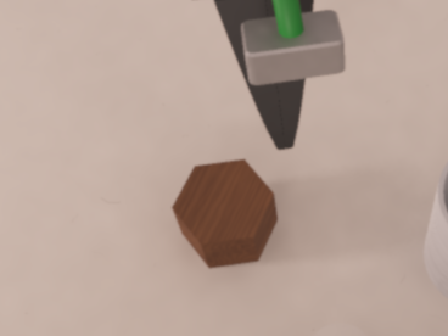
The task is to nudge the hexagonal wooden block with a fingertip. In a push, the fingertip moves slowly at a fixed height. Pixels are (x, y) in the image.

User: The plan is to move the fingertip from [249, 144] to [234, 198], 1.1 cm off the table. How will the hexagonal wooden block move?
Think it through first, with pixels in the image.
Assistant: In the image, it goes mostly down.
The center of mass is at [226, 213]. Projected to the push's height, it's at [228, 220].
The push's line passes through the center of mass.
Pushing down, through the center of mass, slides it with almost no turn.
Answer: It slides along with almost no turn.
